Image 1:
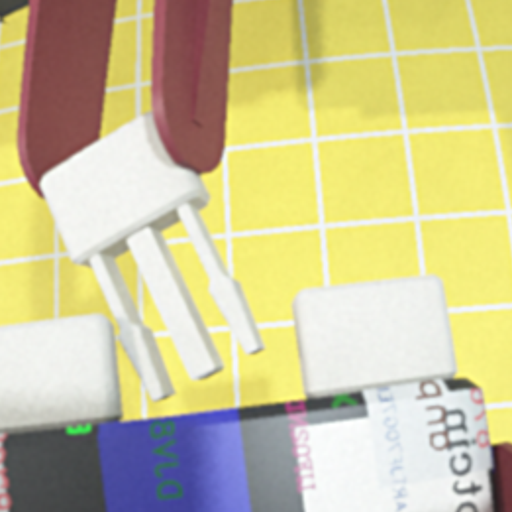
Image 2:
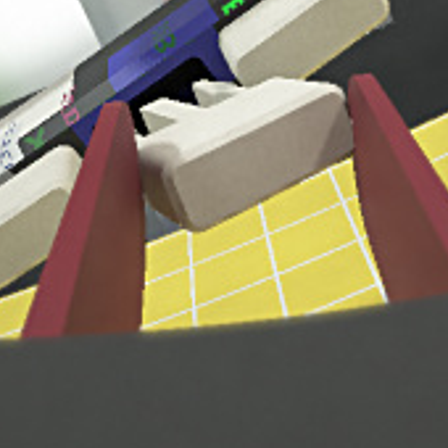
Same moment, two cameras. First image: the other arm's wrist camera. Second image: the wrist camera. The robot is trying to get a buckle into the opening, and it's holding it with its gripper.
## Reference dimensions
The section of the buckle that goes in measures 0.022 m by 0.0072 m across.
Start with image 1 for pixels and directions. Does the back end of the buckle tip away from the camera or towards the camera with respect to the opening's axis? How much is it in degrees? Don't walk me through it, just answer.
Towards, 1°
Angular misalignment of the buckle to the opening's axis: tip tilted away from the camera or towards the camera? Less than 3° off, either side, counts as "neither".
neither
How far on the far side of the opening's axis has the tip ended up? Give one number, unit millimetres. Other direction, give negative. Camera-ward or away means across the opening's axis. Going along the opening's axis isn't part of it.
0
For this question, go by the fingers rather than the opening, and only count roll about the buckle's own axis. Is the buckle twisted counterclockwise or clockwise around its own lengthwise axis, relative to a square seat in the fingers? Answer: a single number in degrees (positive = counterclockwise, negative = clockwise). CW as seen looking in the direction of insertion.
15
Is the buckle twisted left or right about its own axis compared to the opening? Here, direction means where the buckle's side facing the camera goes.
Left
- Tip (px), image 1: (209, 375)
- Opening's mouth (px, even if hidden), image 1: (214, 412)
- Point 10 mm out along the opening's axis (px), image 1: (207, 352)
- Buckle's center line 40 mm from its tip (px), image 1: (114, 170)
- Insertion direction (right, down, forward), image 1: [0.13, 0.98, -0.15]
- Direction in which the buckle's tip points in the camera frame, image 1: [0.43, 0.89, -0.10]
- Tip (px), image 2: (158, 122)
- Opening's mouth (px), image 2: (155, 110)
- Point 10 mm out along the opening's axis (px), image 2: (159, 128)
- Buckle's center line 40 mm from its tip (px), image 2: (253, 153)
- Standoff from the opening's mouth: 6 mm
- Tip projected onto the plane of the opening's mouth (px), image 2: (156, 111)
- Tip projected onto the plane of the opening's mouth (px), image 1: (214, 412)
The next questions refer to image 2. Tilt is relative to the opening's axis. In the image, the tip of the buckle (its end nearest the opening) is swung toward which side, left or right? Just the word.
left
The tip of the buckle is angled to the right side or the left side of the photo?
It is angled to the left side.
